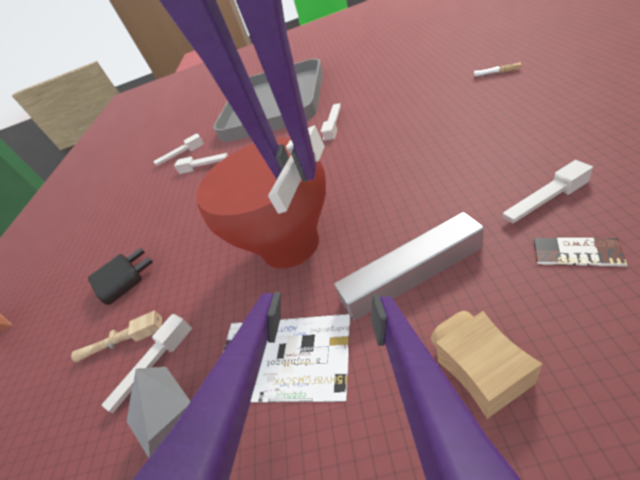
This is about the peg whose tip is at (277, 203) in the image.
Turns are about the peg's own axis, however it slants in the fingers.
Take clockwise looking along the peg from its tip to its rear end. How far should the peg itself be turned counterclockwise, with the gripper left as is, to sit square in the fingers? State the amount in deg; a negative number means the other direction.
-9
